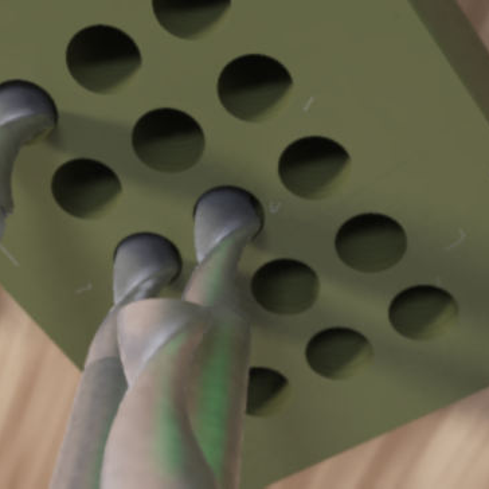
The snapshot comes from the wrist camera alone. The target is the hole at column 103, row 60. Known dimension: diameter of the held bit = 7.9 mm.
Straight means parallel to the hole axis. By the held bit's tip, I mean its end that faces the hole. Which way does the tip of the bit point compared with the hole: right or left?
Left
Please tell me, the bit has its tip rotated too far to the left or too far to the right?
Too far to the left.
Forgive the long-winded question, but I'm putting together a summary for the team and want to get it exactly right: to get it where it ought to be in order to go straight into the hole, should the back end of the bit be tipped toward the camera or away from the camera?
Away
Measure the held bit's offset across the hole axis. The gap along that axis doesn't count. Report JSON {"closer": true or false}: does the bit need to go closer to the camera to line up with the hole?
{"closer": true}
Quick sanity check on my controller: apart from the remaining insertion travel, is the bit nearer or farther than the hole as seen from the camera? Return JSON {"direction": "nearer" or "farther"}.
{"direction": "farther"}
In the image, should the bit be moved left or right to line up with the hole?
Left
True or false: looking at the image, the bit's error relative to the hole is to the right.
True
